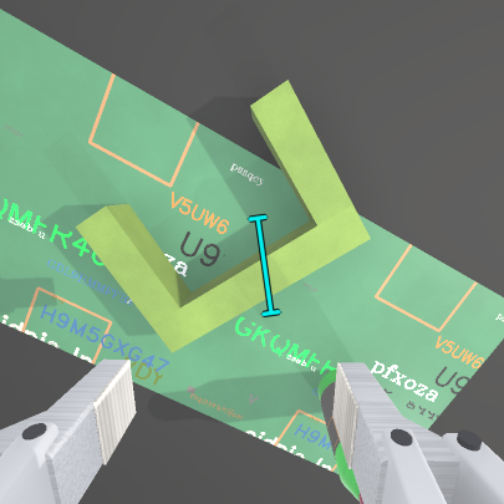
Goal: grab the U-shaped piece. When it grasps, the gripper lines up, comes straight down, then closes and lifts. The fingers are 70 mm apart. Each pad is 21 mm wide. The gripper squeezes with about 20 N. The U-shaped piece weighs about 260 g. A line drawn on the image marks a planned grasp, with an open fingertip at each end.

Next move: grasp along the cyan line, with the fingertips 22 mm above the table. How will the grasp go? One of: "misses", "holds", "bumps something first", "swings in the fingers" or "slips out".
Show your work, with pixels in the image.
Open fingertips: (257, 218) and (271, 312)
Way in: clear.
The fingers overlap it by 13 mm from their tips.
Width at the pads: 36 mm
Once gripped, the pads press on it head-on.
Weight: about 260 g
Center of mass: (236, 246), 28 mm horizontally from the middle of where it's gripped
The pads can hold that.
Answer: holds
